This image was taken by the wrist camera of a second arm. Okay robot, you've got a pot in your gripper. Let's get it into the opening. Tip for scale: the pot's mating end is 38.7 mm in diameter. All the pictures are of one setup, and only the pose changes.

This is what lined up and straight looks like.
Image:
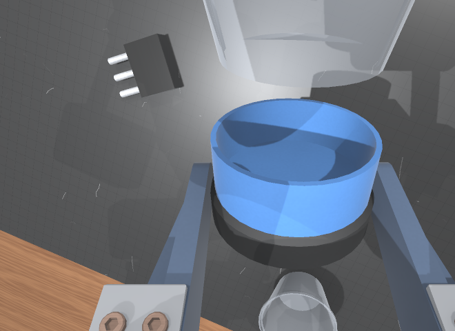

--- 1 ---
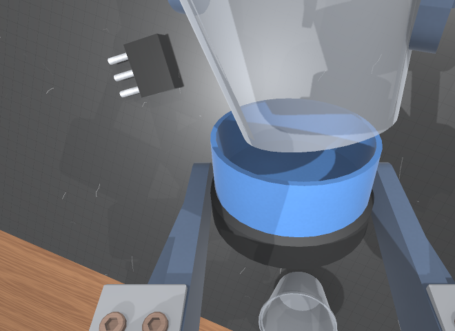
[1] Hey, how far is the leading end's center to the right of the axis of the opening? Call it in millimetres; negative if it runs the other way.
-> 5.6
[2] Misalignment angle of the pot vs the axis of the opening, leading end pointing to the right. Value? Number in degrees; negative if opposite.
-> 13
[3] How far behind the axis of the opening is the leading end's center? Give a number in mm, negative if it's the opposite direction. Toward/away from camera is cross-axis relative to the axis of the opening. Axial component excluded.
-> -2.5
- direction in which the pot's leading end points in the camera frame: [0.20, 0.89, 0.40]

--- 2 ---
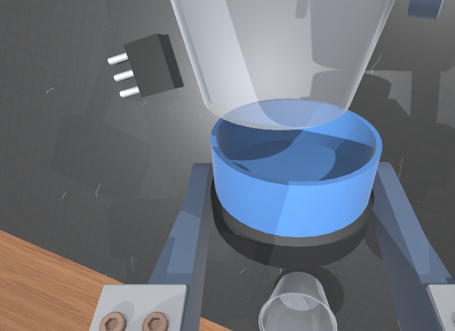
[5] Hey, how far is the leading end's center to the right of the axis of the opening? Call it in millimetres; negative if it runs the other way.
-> -5.6
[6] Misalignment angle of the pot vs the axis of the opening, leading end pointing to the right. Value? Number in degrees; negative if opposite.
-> 0
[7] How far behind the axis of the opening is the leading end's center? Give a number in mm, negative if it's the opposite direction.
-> 2.4
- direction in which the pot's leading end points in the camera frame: [0.00, 0.81, 0.59]

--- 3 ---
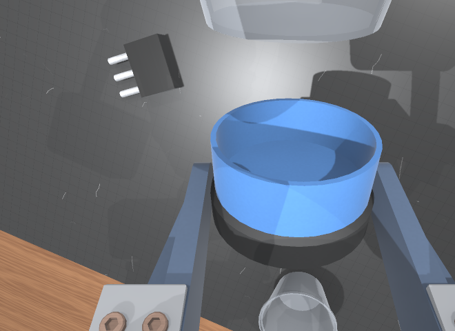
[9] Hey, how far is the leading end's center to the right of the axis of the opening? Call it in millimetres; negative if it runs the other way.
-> -2.6
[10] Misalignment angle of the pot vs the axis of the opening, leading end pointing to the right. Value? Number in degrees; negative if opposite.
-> 0
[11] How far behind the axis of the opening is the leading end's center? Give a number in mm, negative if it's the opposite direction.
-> 0.6
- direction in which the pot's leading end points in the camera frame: [0.00, 0.81, 0.58]

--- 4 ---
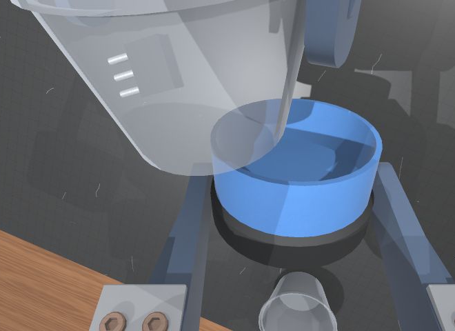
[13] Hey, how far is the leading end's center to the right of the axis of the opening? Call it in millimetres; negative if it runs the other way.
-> -22.3
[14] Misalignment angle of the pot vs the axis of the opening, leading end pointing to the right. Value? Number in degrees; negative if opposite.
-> 4
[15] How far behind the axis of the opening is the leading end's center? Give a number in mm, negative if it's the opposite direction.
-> -3.1
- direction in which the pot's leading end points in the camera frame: [0.07, 0.73, 0.68]

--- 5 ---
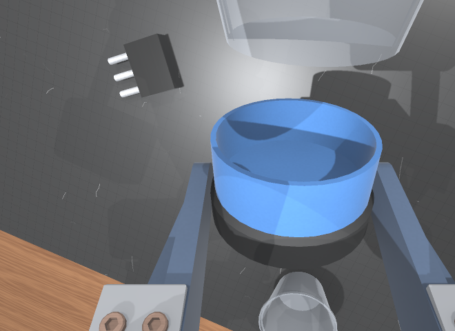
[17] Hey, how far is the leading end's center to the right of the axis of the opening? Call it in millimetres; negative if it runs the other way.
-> 2.1
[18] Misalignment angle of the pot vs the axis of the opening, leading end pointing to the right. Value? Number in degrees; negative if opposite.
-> 0
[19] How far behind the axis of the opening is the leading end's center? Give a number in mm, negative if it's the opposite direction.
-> -0.9
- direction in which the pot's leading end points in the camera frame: [-0.01, 0.81, 0.58]

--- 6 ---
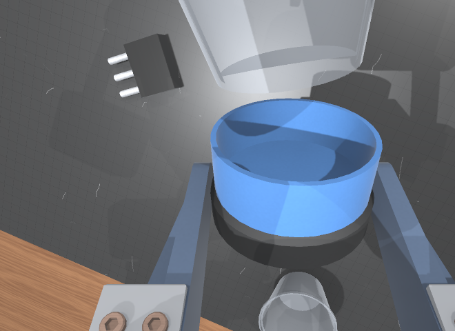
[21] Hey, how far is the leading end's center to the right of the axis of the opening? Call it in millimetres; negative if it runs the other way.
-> -3.3
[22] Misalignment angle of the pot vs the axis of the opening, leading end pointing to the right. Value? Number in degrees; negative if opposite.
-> 10
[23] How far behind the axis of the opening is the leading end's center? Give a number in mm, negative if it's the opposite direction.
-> 7.7
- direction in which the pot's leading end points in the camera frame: [0.17, 0.85, 0.51]

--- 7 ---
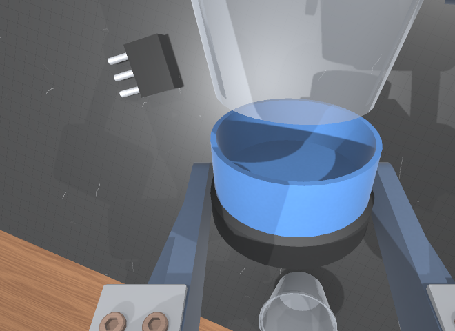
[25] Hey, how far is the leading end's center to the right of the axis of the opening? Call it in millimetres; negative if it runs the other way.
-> -1.0
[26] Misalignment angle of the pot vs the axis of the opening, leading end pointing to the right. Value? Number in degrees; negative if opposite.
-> -1
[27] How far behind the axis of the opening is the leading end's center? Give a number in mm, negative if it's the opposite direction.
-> -2.6
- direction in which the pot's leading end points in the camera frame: [-0.03, 0.85, 0.53]
